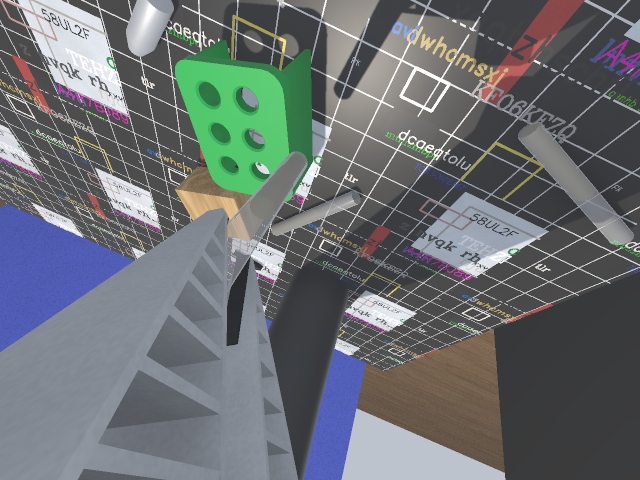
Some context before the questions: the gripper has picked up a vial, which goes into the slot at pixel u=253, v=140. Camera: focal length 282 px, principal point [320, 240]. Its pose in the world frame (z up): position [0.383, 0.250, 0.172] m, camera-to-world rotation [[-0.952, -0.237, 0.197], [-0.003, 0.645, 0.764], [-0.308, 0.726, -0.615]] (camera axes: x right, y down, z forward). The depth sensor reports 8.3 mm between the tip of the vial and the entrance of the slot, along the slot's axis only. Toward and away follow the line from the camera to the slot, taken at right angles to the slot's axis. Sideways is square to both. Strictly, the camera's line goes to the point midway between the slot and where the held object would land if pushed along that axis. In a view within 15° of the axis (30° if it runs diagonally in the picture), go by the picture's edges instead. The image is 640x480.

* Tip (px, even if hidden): [297, 161]
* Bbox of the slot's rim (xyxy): [243, 130, 263, 150]
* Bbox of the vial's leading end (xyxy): [288, 151, 306, 170]
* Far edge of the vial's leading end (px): [291, 168]
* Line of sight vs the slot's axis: 43°
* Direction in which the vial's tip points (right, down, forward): [0.17, -0.54, 0.83]
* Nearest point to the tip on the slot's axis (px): [246, 148]
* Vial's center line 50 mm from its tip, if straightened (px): [255, 227]
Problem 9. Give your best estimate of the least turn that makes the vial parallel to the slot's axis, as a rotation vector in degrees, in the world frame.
[-17, 8, 0]
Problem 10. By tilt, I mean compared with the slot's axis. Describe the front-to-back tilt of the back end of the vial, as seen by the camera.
Leaning toward the camera
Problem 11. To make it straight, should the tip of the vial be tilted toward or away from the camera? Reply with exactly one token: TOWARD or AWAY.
TOWARD
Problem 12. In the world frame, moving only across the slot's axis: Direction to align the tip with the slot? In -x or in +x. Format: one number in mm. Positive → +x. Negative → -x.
30
